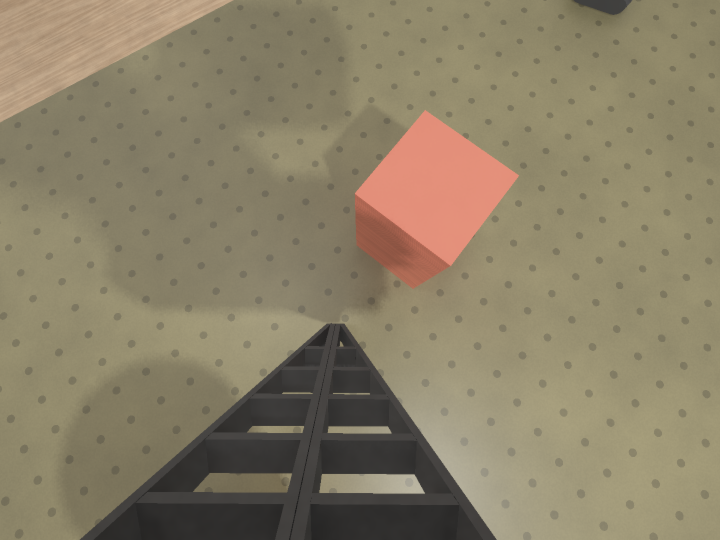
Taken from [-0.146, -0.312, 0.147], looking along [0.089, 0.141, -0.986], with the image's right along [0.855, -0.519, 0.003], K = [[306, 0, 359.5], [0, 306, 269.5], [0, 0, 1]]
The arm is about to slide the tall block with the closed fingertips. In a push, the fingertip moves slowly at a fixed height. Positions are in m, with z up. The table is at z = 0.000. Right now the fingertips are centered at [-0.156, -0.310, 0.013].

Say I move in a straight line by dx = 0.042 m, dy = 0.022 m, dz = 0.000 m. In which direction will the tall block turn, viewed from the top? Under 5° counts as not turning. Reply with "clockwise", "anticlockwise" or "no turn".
clockwise

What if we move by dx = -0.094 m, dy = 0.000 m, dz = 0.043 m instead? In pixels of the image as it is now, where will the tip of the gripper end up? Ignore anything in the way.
[18, 523]

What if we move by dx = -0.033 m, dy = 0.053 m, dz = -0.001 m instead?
[211, 267]

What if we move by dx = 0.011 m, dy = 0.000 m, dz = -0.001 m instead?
[358, 317]
